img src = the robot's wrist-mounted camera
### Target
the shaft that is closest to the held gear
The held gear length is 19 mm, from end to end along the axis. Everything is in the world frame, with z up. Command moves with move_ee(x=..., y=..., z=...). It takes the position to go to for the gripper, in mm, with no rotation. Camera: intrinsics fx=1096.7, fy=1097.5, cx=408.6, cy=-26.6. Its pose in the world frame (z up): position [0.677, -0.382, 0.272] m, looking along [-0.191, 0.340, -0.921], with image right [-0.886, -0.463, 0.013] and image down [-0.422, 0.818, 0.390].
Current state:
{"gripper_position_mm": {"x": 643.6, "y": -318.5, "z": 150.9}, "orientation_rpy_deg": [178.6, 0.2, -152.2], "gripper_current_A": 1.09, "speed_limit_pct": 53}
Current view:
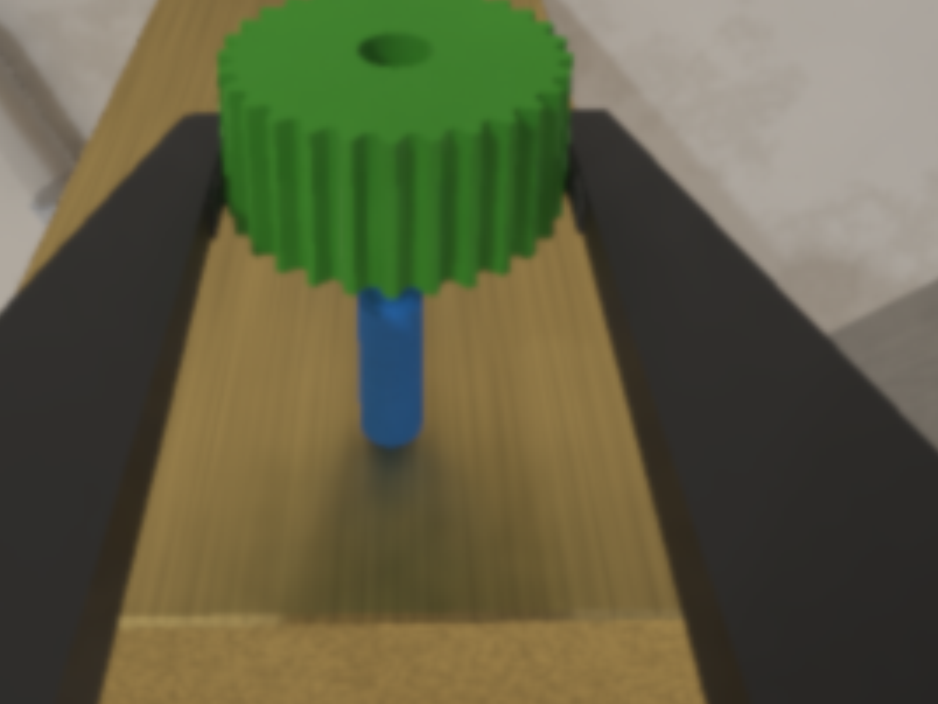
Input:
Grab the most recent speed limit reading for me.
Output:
53%
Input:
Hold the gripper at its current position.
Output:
move_ee(x=643.6, y=-318.5, z=150.9)
